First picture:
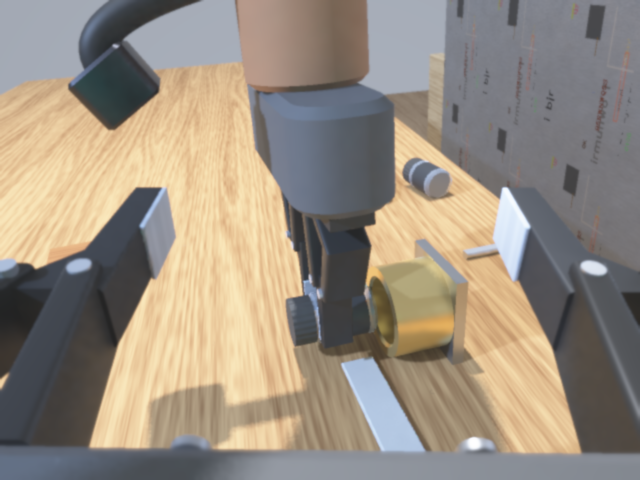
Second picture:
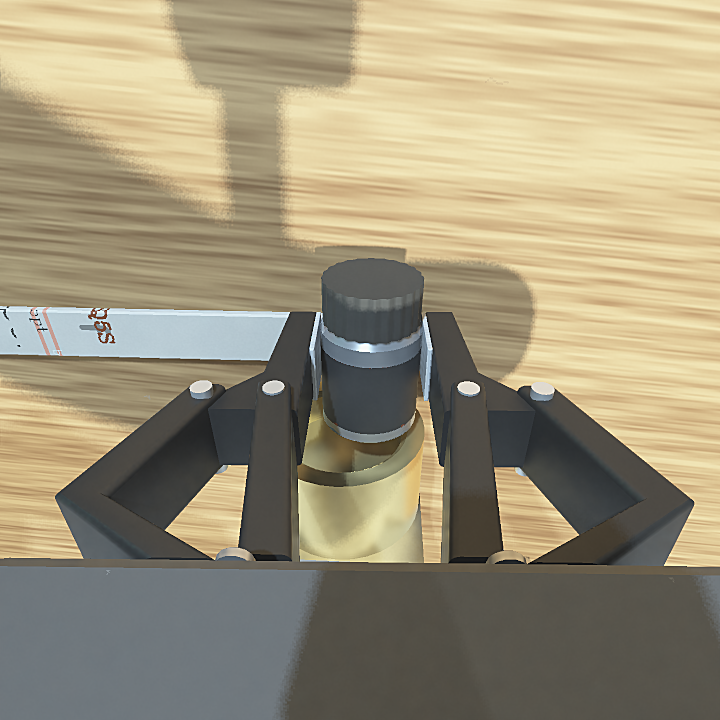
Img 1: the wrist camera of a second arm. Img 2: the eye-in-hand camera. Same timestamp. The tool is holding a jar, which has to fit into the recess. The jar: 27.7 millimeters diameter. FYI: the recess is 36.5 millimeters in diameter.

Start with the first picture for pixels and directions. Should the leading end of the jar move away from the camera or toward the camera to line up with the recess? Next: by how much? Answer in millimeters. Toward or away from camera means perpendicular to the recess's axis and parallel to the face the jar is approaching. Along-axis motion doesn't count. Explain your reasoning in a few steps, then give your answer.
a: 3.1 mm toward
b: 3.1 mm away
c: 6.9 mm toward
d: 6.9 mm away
The first picture: leading end at [370, 306], recess at [380, 311]
The second picture: leading end at [368, 416], recess at [342, 425]
Let g be the gap along the axis, d the offset away from the first picture's camera, and s the offset downward in the first picture
s ≈ -3.8 mm
In the first picture it looks 4.9 mm out along the axis: 0.96 g + 0.28 d = 4.9
In the second picture it looks 7.9 mm across the axis (right is positive): 0.86 d - 0.51 s = 7.9
Solving: g = 3.1 mm, d = 6.9 mm
So: c

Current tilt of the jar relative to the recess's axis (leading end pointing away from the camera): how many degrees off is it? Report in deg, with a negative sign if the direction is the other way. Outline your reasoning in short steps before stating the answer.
If it were straight, the jar would be seen about 74° from end-on
It's seen about 75° from end-on
Its back end leans 75 - 74 = 1° away from the camera, so its leading end points toward the camera
So: -1

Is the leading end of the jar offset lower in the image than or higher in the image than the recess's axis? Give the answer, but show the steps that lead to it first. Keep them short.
Leading end at [370, 306], recess at [380, 311]
Gap along the axis ≈ 3.1 mm
Pushed straight in, it lands at [375, 305]
Its miss has a component of 7.0 px up in the image
Scale that way ≈ 1.84 px/mm
Offset = 7.0 / 1.84 = 3.8 mm
So: Higher
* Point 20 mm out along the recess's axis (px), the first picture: [345, 318]
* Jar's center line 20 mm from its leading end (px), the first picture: [336, 313]
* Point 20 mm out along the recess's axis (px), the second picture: [341, 371]
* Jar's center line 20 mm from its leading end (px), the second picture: [370, 361]
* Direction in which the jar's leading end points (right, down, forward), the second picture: [-0.01, 0.84, 0.54]
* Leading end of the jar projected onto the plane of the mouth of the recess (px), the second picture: [368, 424]

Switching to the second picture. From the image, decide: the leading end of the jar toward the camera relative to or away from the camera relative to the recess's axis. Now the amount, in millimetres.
0.6 mm away
